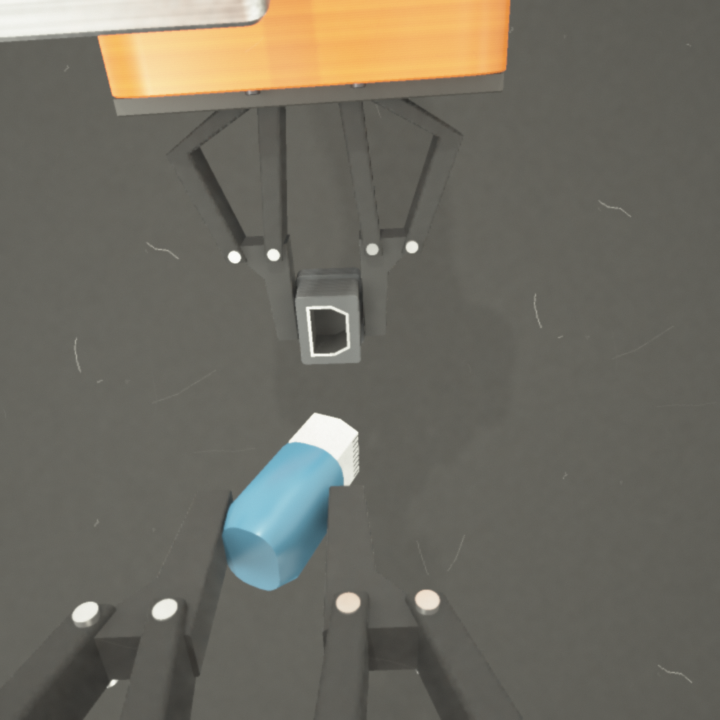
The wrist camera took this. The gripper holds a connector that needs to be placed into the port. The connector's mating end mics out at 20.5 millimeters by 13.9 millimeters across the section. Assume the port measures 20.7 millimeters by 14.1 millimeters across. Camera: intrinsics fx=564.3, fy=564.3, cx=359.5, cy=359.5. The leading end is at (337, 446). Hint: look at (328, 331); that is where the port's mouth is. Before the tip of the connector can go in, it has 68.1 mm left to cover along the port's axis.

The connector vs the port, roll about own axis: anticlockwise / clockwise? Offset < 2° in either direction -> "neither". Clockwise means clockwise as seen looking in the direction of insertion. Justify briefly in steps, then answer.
Across its leading end, its midline runs from (316, 440) to (358, 451)
Matched to the port, that would run from (316, 440) to (358, 451)
So it's rolled about 0°
Answer: neither

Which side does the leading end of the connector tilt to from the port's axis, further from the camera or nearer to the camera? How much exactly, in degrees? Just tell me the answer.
further, 1°
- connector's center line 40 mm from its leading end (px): (265, 540)
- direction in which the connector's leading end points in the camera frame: [0.40, -0.45, 0.80]
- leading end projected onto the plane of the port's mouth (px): (343, 332)
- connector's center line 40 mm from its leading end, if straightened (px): (331, 558)
